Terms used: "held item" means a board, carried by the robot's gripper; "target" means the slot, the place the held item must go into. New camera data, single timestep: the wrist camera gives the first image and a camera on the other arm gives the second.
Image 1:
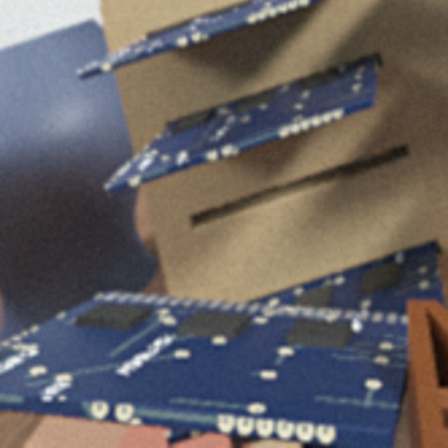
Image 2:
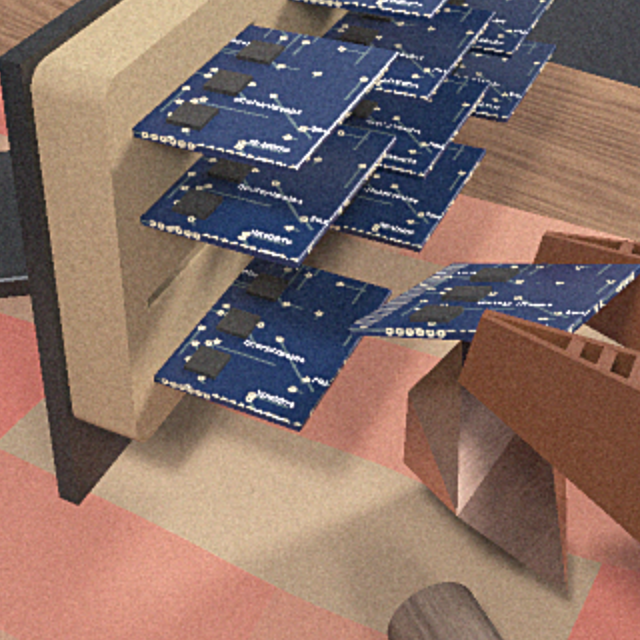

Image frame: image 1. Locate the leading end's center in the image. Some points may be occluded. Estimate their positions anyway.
(256, 310)

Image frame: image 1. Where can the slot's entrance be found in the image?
(300, 186)

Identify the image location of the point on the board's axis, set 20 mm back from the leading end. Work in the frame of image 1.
(210, 354)

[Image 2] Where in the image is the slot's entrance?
(207, 240)

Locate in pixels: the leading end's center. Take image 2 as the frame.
(404, 296)

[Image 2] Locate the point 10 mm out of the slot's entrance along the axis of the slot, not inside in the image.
(250, 252)

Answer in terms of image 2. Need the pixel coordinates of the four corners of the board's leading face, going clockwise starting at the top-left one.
(349, 325), (451, 263), (452, 270), (350, 334)

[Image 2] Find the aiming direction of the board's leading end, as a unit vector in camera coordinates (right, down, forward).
[-0.79, 0.07, 0.61]

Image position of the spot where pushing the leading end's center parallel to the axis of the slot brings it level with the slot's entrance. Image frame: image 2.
(207, 240)

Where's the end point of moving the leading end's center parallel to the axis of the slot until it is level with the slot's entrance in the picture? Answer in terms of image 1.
(299, 186)

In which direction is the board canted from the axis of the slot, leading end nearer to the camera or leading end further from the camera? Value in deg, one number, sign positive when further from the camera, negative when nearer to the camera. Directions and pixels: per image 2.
11

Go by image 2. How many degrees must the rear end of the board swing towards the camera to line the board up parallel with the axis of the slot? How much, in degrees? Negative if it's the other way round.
-11

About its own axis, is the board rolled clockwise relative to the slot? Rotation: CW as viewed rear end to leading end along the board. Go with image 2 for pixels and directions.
Yes

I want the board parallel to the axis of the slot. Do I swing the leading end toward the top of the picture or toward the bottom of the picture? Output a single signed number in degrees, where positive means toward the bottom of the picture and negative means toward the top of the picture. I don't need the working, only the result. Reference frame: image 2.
-13

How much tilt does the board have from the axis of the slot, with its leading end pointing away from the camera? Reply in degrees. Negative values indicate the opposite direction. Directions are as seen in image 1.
13

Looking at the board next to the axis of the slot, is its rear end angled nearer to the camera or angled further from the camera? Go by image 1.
Nearer
